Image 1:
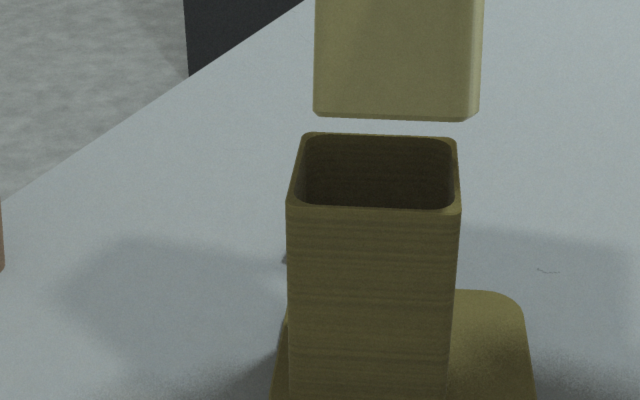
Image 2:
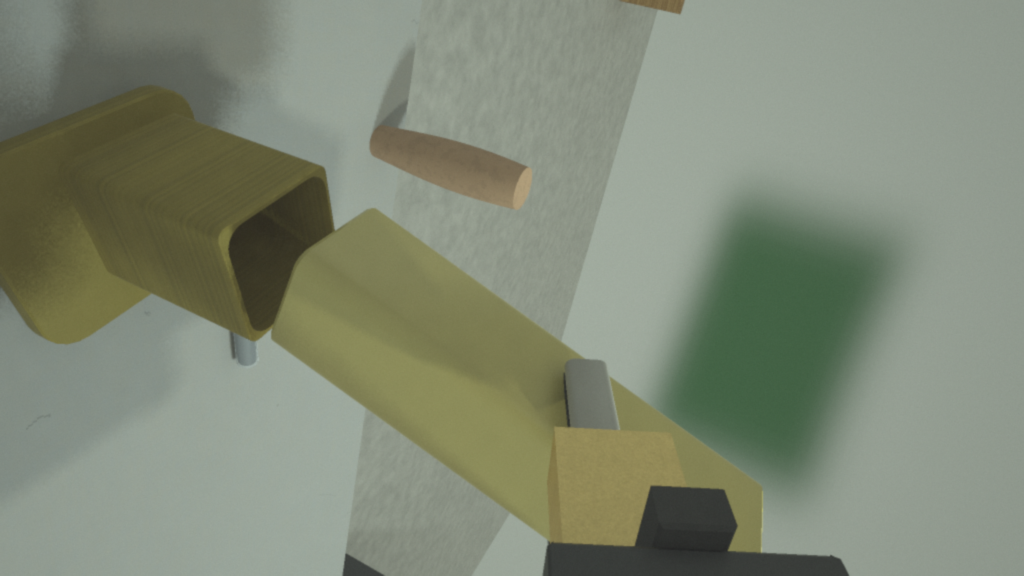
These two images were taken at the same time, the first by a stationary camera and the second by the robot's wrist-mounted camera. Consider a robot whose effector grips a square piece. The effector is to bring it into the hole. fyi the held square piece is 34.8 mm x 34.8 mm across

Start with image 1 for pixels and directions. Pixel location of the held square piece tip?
(398, 115)
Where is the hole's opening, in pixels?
(375, 169)
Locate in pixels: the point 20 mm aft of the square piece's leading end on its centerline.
(402, 28)
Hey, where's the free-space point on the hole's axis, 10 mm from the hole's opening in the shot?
(377, 132)
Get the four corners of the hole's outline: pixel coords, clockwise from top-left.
(307, 133), (451, 138), (455, 211), (290, 203)
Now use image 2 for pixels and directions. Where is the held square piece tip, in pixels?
(321, 270)
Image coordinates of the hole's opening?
(289, 254)
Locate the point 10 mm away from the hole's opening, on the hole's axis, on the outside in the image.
(316, 265)
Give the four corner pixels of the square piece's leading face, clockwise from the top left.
(297, 255), (373, 205), (339, 281), (268, 338)
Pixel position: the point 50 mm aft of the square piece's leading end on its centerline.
(470, 377)
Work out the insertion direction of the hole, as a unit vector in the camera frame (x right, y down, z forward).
[-0.90, -0.34, 0.28]
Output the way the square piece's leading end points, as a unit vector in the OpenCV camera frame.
[-0.81, -0.58, 0.01]
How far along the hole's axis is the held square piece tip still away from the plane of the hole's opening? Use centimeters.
1.68 cm
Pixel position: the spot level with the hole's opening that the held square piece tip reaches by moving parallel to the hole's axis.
(273, 250)
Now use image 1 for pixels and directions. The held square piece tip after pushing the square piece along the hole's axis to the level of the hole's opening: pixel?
(396, 179)
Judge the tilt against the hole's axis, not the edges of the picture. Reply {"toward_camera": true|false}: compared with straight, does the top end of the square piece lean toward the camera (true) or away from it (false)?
{"toward_camera": false}
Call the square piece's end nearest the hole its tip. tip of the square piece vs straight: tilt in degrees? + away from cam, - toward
-21.0°
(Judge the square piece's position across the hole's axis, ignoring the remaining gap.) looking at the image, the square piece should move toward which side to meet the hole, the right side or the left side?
the left side
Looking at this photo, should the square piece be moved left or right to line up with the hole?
It should be moved left.
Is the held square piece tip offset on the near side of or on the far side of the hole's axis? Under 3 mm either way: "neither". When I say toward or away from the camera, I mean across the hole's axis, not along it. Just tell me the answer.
Near side
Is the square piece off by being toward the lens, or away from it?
Toward the lens, 4.9 mm.
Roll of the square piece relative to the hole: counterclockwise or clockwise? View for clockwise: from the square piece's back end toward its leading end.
Clockwise
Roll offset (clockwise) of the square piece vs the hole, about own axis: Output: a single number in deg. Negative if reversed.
9.5
